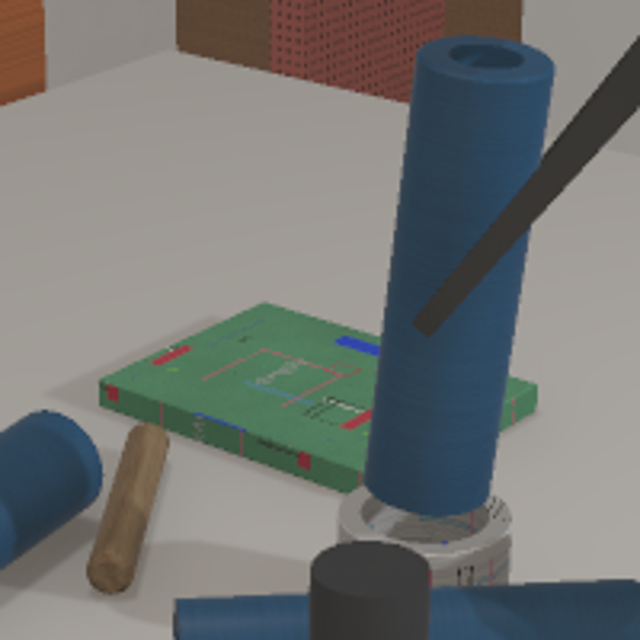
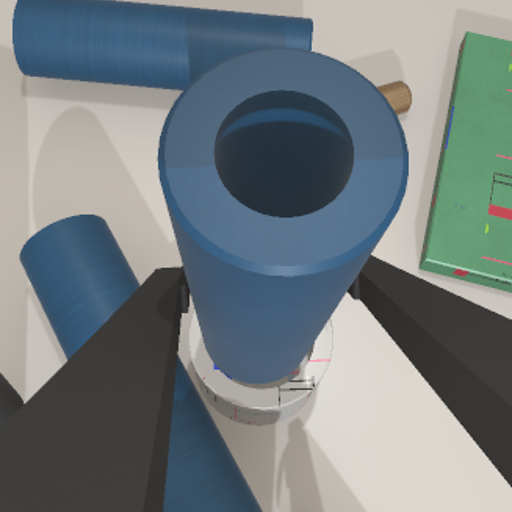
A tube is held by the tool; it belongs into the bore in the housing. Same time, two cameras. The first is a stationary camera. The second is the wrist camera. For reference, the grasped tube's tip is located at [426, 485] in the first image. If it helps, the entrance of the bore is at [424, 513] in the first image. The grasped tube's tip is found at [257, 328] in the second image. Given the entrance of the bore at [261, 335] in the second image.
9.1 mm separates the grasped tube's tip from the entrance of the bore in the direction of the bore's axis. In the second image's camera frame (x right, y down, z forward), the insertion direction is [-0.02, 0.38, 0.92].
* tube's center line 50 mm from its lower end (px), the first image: [451, 308]
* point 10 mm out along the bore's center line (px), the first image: [426, 479]
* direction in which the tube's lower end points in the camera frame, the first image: [-0.05, 0.88, 0.48]
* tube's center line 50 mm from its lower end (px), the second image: [263, 284]
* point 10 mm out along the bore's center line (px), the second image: [262, 325]
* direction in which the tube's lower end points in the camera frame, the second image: [-0.02, 0.30, 0.95]
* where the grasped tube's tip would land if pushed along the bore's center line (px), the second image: [256, 337]
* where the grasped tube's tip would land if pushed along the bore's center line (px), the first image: [425, 516]
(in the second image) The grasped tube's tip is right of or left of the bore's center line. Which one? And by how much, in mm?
left, 1.4 mm
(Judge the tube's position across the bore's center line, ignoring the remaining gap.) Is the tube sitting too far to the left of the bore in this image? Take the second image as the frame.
Yes
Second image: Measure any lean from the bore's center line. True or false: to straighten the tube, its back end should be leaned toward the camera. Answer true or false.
false
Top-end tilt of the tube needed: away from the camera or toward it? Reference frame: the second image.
The top end needs tilting 5° away from the camera.
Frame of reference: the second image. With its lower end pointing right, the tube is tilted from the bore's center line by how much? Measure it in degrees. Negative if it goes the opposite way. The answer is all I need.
-1
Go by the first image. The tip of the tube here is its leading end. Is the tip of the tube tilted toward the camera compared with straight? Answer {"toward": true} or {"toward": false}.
{"toward": false}
